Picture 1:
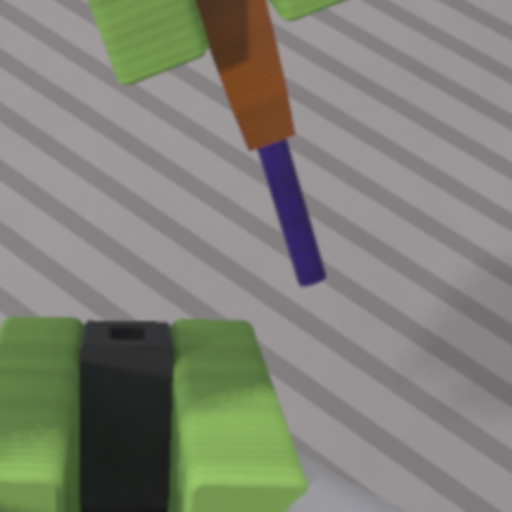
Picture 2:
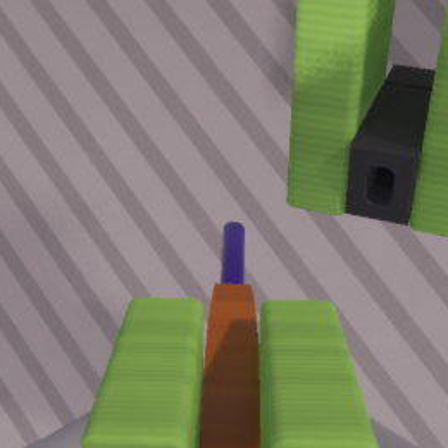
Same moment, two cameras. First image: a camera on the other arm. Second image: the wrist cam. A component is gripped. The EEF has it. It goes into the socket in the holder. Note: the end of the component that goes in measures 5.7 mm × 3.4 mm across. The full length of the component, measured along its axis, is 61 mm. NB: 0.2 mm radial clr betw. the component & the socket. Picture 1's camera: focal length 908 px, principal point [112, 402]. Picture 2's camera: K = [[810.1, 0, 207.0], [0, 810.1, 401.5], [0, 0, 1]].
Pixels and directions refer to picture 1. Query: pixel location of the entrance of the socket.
[127, 332]
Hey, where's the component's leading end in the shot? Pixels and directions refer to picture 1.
[311, 277]
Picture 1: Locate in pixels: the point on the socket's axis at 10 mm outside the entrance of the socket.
[128, 237]
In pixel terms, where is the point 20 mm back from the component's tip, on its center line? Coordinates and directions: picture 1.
[260, 108]
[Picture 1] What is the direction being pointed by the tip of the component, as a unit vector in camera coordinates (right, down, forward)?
[0.35, 0.86, 0.36]
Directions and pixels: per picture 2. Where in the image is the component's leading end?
[233, 236]
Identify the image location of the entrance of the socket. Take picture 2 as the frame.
[379, 186]
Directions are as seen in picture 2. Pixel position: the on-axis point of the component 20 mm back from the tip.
[231, 315]
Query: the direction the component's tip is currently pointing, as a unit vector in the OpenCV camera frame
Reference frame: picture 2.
[0.03, -0.70, 0.71]
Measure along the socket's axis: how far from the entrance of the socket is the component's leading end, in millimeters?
4 mm
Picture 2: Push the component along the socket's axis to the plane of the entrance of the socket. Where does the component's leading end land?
[242, 221]
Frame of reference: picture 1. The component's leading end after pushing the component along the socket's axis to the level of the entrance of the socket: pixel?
[308, 313]
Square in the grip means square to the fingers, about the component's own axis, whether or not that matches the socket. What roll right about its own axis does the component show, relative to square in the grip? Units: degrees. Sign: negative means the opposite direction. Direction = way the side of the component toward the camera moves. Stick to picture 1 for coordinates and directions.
-3
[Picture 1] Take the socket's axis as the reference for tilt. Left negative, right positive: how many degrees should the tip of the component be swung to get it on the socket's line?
-20°
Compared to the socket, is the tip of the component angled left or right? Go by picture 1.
Right.
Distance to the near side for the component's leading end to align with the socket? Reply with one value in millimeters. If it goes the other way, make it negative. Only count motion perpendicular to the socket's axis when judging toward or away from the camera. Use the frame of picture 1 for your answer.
13
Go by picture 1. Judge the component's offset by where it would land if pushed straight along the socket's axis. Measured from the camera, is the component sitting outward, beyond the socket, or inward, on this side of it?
Outward
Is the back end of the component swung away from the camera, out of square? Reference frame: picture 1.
No
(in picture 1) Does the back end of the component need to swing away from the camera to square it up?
Yes
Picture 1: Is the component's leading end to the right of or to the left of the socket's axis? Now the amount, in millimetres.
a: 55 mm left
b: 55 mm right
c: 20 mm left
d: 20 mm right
d
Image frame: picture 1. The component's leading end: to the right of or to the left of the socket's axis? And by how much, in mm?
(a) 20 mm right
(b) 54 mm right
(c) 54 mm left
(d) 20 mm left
a
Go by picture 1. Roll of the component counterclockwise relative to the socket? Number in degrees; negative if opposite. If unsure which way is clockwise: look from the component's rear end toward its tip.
-5
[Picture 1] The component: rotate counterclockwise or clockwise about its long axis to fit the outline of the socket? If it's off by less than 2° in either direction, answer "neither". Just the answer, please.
counterclockwise
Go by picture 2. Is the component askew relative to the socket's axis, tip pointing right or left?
left
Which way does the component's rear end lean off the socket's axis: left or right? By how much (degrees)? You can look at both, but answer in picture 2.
18° right
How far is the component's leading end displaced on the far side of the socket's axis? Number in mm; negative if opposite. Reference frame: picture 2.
18
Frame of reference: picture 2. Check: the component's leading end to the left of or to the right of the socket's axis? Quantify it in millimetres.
15 mm left
